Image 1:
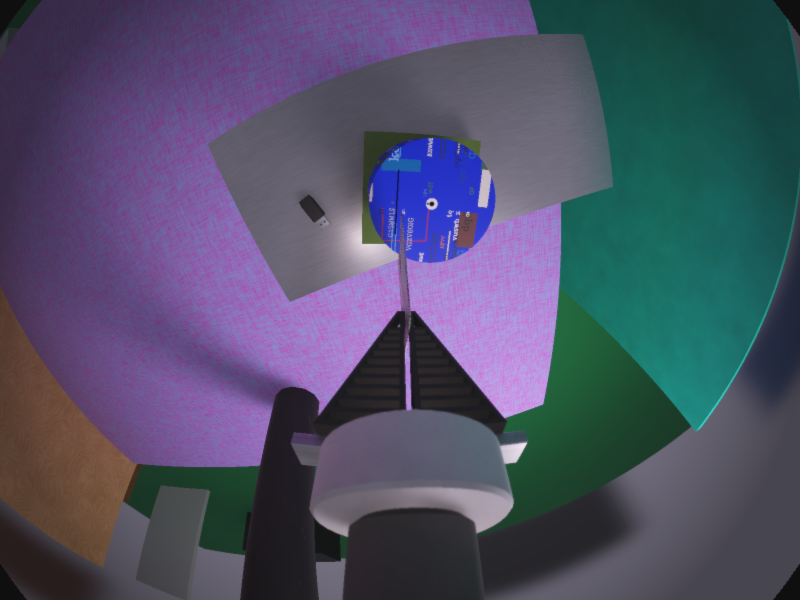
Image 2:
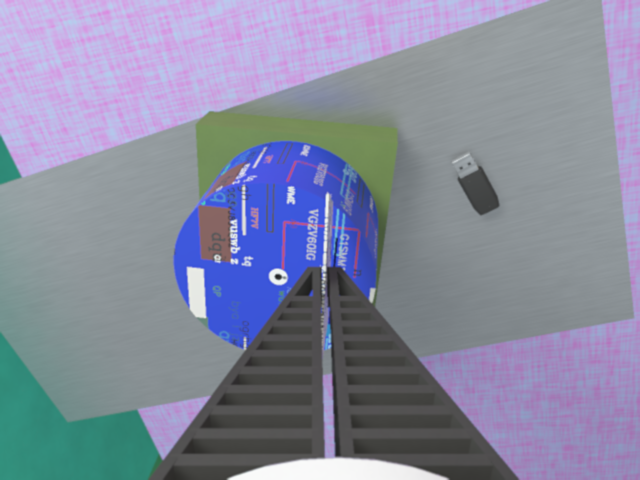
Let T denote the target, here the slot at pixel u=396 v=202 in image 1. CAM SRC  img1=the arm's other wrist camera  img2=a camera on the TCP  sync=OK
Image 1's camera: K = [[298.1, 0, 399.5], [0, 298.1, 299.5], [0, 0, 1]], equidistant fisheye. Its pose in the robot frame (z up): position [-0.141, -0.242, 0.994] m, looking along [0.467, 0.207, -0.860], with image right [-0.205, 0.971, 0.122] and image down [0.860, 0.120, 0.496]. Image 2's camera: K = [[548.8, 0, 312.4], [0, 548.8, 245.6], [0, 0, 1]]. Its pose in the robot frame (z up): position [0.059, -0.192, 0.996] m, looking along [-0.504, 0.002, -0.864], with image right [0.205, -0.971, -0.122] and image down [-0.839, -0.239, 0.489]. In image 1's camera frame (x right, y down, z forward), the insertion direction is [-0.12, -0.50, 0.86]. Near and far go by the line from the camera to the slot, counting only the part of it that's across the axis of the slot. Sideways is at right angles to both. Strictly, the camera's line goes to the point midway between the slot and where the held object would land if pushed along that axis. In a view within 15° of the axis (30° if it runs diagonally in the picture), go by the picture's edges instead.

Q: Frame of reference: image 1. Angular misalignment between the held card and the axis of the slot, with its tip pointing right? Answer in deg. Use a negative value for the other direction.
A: 14
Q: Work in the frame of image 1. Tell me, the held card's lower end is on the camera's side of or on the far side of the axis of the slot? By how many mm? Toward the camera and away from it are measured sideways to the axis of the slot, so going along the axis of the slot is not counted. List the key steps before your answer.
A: Image 1: tip at x=399, y=239, slot at x=396, y=202
Image 2: tip at x=329, y=260, slot at x=332, y=283
Let g be the gap along the axis, d the offset away from image 1's camera, and s the offset to the right in image 1
s ≈ -10.2 mm
In image 1 it looks 25.9 mm out along the axis: 0.22 g + 0.97 d + 0.09 s = 25.9
In image 2 it looks -10.4 mm out along the axis: 0.55 g - 0.72 d + 0.43 s = -10.4
Solving: g = 19.5 mm, d = 23.2 mm
=> Far side, 23.2 mm
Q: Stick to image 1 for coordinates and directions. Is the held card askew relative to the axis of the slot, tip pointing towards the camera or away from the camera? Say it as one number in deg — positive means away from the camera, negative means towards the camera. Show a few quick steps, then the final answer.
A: Tip at x=399, y=239
50 mm back along its center line: x=403, y=292
If it were straight, that would be at x=409, y=264
The difference has a component of 26.7 px away from the camera
At about 1.38 px/mm, that's 26.7 / 1.38 = 19.3 mm
Its tail end leans asin(19.3 / 50) = 23° that way, so its tip points towards the camera
=> -23
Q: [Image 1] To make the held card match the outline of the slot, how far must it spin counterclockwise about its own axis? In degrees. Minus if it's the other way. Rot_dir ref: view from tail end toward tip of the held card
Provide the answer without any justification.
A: -3
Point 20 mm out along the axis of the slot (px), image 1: x=399, y=207
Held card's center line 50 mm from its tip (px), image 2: x=327, y=269
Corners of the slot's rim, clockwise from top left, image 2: x=335, y=239, x=337, y=239, x=330, y=322, x=328, y=322
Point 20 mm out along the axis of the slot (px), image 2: x=329, y=305
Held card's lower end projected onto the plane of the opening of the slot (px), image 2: x=333, y=240
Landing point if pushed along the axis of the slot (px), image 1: x=397, y=232
